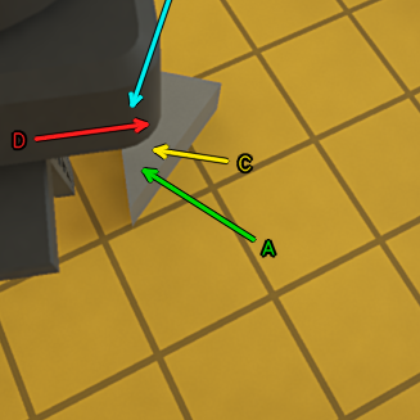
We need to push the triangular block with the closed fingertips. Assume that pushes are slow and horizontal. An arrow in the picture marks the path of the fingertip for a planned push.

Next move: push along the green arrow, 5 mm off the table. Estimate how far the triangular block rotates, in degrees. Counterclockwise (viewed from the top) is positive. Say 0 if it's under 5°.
-26
